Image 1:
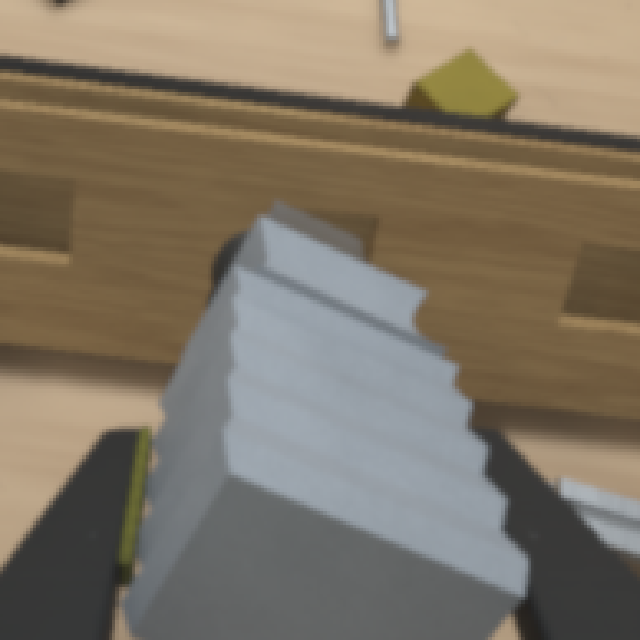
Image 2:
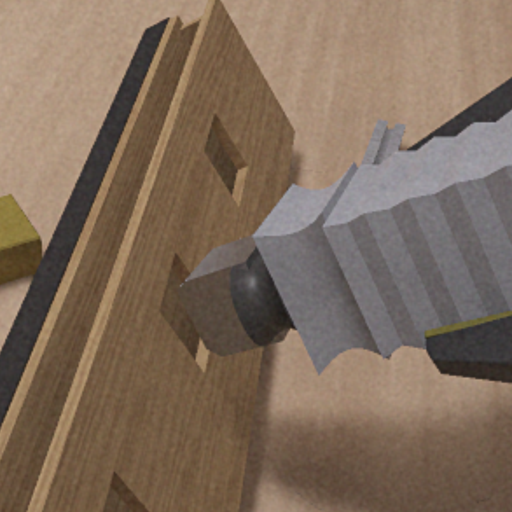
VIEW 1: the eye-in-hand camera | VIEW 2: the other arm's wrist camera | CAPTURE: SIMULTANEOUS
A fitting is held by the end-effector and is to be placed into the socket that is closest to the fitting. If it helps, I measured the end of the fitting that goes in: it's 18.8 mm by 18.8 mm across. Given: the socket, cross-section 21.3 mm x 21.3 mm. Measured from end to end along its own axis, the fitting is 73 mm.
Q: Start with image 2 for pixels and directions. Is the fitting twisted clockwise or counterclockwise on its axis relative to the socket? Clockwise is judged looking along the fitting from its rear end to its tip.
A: clockwise

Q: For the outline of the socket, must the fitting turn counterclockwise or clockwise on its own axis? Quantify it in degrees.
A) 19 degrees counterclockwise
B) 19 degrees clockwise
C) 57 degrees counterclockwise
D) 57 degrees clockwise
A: A

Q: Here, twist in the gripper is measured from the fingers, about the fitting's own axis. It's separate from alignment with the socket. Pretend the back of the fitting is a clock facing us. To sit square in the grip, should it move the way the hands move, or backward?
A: It should move backward, 26°.

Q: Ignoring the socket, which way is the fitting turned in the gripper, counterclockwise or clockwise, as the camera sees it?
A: It's turned clockwise in the gripper.

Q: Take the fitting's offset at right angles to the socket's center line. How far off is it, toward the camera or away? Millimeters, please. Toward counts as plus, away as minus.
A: +10 mm

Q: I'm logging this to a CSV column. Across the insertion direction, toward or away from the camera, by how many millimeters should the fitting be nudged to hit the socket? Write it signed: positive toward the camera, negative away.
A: -10

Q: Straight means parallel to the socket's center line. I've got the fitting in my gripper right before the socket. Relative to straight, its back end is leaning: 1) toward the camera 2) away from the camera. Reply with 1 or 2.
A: 1

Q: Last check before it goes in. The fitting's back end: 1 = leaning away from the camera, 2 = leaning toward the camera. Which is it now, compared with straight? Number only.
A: 2
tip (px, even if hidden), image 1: (295, 246)
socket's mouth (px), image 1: (323, 253)
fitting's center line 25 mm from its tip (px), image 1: (301, 325)
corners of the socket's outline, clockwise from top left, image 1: (282, 205), (379, 217), (362, 300), (268, 288)
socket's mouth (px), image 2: (189, 311)
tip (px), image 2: (202, 305)
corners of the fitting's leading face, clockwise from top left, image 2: (198, 264), (226, 319), (205, 349), (176, 290)
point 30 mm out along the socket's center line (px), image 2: (308, 277)
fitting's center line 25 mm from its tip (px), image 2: (306, 274)
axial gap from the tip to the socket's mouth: 8 mm
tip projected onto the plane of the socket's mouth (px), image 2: (171, 314)
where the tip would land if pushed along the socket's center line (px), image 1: (293, 224)

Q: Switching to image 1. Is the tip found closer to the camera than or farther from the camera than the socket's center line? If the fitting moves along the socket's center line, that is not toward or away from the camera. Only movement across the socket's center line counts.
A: closer
